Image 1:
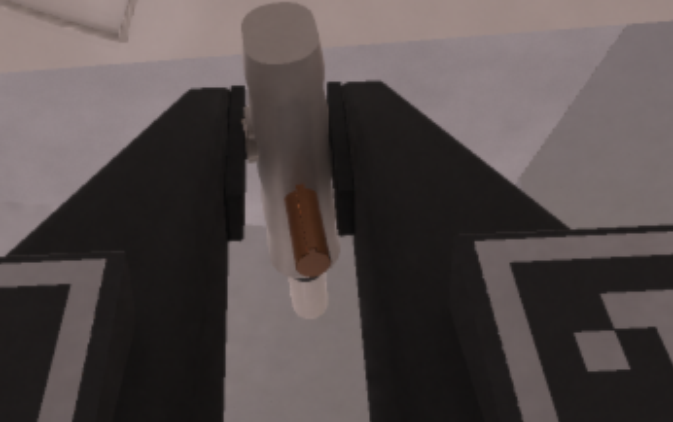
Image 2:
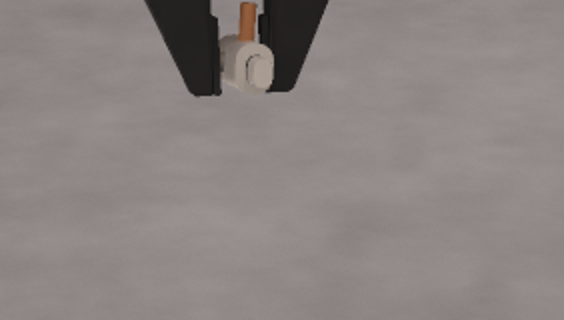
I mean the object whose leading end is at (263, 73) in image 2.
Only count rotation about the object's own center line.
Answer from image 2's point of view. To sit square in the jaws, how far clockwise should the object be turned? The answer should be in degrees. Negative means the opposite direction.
-6
